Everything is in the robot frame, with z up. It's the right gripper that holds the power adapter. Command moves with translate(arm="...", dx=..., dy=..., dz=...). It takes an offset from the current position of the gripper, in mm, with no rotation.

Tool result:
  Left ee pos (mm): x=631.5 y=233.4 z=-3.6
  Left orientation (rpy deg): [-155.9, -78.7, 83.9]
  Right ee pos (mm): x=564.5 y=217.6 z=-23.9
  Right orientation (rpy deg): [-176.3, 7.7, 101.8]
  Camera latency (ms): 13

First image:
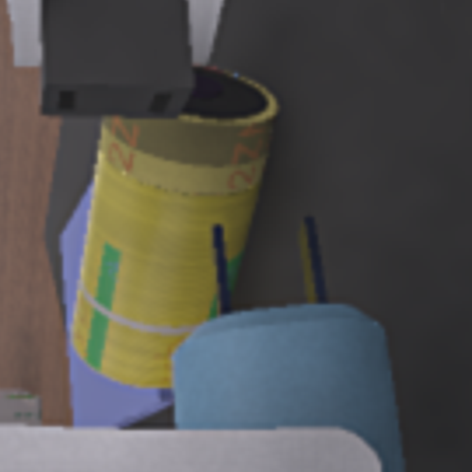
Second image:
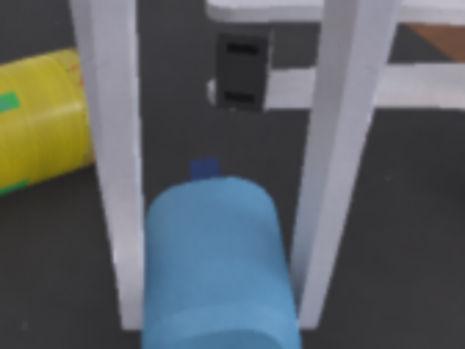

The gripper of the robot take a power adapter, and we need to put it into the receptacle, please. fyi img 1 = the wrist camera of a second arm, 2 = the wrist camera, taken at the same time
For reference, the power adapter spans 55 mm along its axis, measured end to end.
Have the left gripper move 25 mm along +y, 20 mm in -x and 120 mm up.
translate(arm="left", dx=-20.0, dy=25.0, dz=120.0)
